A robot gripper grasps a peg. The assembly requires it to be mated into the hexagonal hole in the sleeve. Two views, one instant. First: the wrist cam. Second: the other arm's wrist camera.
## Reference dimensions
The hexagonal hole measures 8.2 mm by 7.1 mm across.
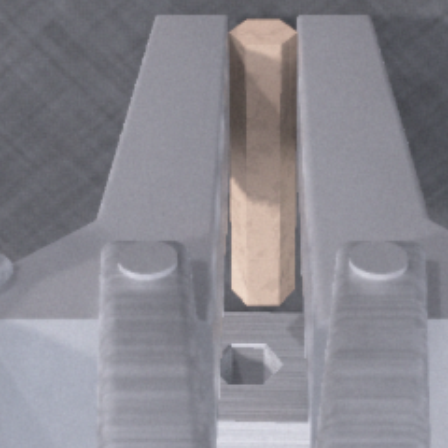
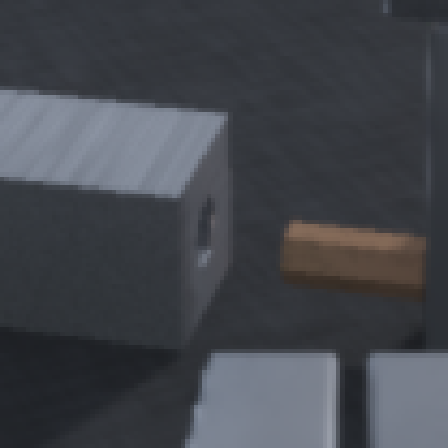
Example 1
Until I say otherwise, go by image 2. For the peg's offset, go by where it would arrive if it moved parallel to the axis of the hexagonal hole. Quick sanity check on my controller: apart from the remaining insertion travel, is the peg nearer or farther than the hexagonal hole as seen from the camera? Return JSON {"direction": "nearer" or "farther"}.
{"direction": "nearer"}
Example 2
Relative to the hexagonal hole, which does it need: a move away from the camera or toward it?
away
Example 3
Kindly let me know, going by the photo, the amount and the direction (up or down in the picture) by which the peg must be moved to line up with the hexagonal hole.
Up, 1 mm
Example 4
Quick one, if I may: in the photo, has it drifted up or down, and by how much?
Down, 1 mm
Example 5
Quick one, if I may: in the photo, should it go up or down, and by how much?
Up, 1 mm
